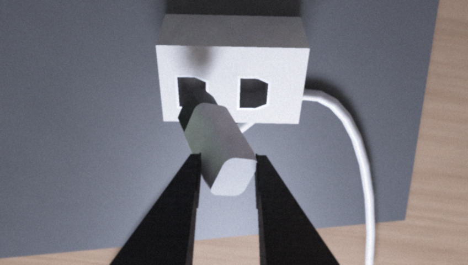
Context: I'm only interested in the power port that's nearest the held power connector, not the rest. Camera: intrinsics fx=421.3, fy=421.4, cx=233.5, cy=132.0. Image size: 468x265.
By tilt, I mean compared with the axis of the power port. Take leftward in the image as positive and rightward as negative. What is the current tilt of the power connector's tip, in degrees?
21°

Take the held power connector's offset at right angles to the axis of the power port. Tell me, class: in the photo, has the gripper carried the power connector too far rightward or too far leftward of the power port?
It has carried it too far rightward.

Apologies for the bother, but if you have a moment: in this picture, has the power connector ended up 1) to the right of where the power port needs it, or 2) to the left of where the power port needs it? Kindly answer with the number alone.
1

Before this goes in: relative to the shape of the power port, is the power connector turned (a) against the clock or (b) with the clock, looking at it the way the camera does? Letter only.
b

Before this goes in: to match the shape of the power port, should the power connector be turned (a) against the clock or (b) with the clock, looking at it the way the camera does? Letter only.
a

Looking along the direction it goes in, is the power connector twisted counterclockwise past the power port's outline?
No.
